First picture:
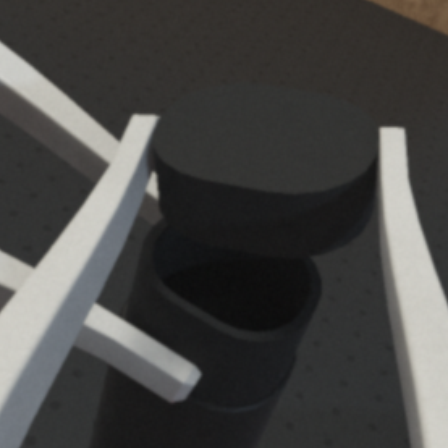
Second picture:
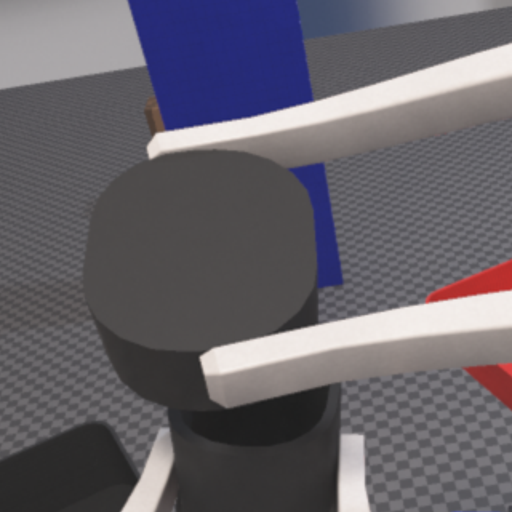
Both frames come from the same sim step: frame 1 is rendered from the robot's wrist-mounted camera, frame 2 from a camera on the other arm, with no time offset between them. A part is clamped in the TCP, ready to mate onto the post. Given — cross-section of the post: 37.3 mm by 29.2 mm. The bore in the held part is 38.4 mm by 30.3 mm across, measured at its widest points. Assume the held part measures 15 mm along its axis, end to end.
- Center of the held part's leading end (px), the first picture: [268, 195]
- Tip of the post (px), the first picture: [233, 267]
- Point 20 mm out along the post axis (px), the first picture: [257, 200]
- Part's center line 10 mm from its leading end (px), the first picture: [268, 154]
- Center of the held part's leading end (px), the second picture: [214, 306]
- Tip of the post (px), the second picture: [258, 384]
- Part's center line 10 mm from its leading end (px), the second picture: [206, 263]
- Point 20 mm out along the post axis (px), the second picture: [252, 288]
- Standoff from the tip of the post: 16.0 mm
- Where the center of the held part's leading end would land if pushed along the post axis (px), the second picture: [221, 382]
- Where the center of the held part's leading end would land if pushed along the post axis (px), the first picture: [249, 248]
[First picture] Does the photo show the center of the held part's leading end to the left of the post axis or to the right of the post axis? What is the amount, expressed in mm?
Right, 1.6 mm
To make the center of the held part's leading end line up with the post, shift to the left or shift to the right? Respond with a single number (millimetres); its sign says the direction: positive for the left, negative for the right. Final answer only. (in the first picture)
1.6
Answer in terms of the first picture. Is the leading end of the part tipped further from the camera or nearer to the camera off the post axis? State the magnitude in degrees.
Nearer, 4 degrees
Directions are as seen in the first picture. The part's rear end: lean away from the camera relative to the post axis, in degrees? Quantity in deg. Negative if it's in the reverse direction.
4
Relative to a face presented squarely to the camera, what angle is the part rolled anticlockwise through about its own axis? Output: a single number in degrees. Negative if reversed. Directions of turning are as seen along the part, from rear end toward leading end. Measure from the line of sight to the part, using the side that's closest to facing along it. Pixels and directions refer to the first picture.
-19
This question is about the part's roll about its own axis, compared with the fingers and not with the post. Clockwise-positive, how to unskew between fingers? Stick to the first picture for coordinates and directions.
-13°
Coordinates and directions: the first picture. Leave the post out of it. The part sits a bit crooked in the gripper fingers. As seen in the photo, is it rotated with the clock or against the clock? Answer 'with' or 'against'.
with
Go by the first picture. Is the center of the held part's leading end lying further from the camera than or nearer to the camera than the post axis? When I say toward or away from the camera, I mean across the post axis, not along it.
Further
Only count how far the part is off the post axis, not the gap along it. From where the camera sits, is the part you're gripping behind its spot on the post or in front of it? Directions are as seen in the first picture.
Behind
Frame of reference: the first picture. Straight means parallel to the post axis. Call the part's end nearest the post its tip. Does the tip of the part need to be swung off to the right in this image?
No.
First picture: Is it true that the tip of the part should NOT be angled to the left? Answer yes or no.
no
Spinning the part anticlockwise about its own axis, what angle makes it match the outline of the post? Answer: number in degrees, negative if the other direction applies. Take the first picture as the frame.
-10
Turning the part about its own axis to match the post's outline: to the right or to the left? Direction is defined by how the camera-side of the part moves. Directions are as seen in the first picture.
Left
